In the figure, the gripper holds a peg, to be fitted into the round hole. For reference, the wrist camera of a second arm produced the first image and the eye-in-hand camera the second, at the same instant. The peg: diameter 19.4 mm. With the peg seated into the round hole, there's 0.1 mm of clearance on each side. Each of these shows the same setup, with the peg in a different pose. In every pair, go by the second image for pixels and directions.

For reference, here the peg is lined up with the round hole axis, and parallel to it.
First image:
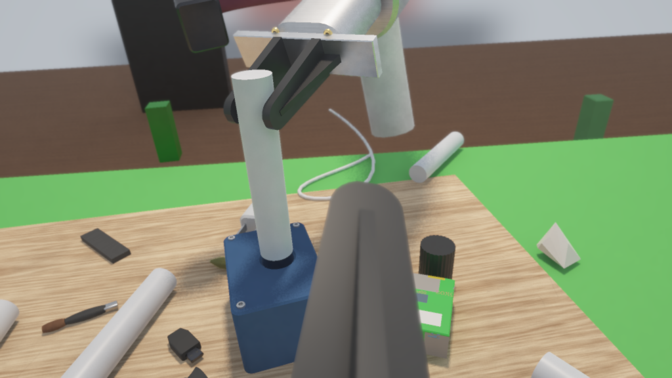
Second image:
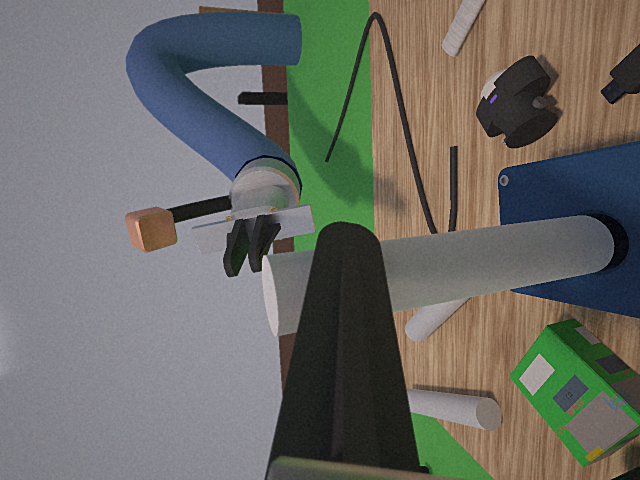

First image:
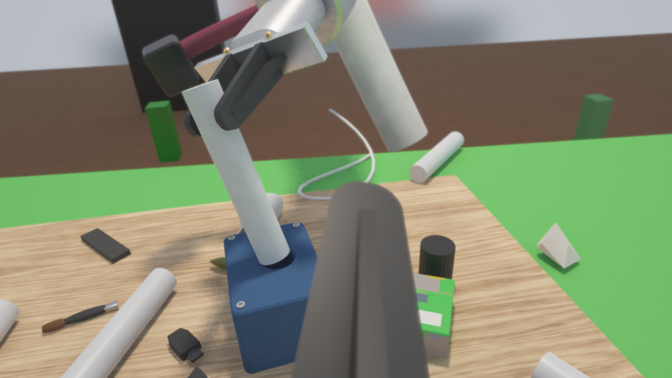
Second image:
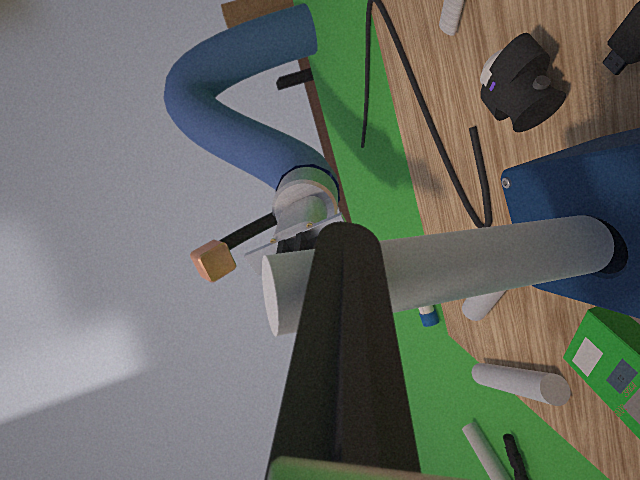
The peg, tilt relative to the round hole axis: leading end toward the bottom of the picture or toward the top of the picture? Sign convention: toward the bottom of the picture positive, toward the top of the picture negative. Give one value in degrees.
8
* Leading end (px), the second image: x=581, y=244
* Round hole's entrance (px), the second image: x=594, y=246
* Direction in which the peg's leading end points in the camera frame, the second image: [0.95, -0.11, 0.31]
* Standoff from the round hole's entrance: 0.30 cm

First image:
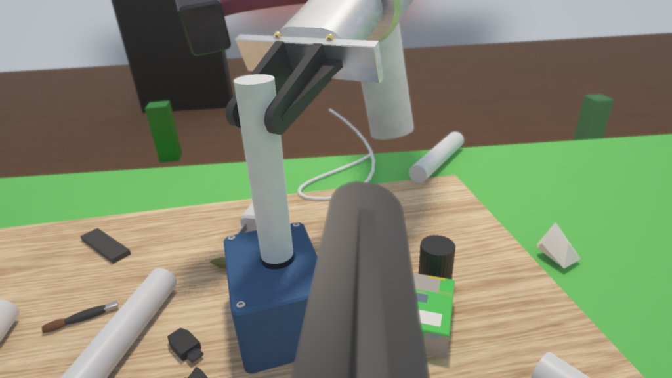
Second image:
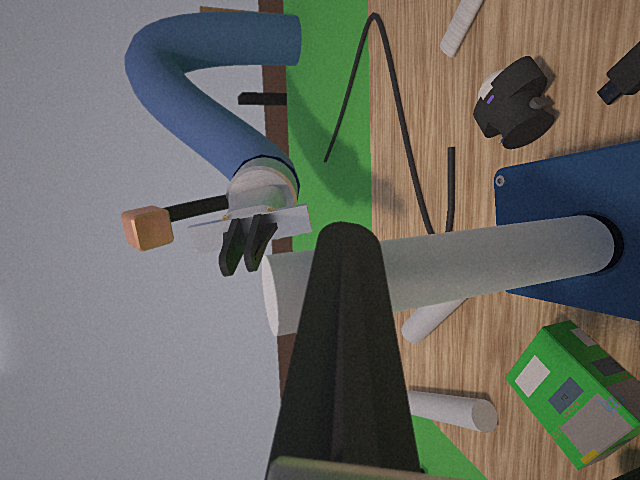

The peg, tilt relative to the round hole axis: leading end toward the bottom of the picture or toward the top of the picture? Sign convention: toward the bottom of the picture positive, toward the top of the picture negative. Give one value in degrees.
0
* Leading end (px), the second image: x=581, y=244
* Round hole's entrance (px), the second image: x=588, y=243
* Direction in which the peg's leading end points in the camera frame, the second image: [0.95, -0.11, 0.31]
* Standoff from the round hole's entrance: 0.29 cm

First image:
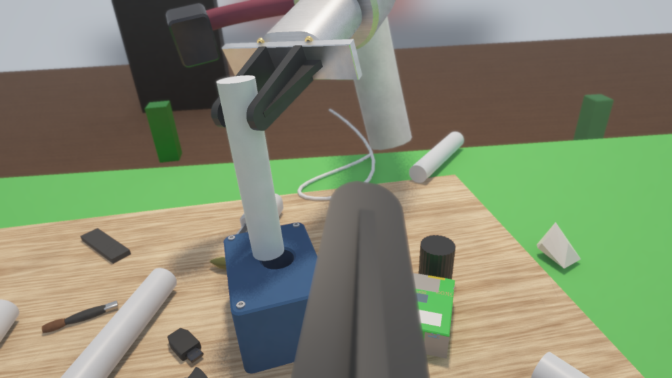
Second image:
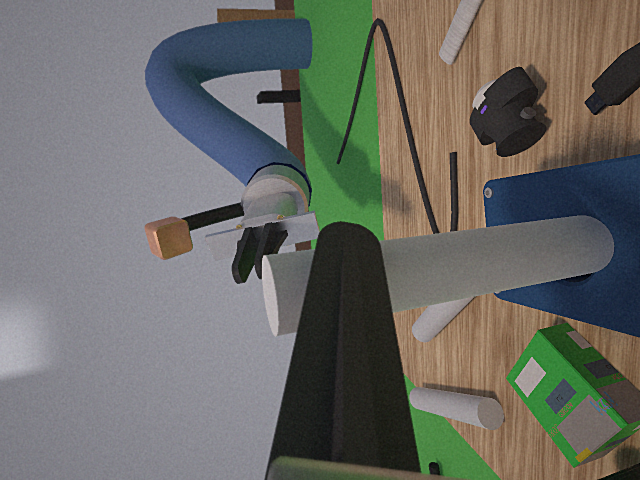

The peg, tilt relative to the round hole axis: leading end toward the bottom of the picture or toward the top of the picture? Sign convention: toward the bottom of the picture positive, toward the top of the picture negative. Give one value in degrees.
1
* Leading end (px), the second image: x=581, y=244
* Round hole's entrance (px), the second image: x=565, y=255
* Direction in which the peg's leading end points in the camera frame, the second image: [0.95, -0.11, 0.31]
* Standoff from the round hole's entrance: 0.08 cm
